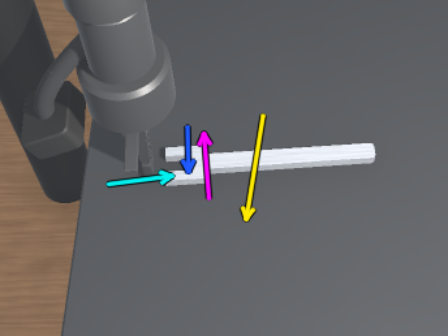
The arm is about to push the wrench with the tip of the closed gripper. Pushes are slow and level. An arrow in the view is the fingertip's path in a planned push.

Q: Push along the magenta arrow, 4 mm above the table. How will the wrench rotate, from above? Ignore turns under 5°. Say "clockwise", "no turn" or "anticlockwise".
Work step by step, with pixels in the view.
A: The push goes from [209, 197] to [203, 133].
In the view, it goes mostly up.
The center of mass is at [260, 160].
The push's line passes left of the center of mass.
Pushing up, left of the center of mass, turns it clockwise.
Answer: clockwise
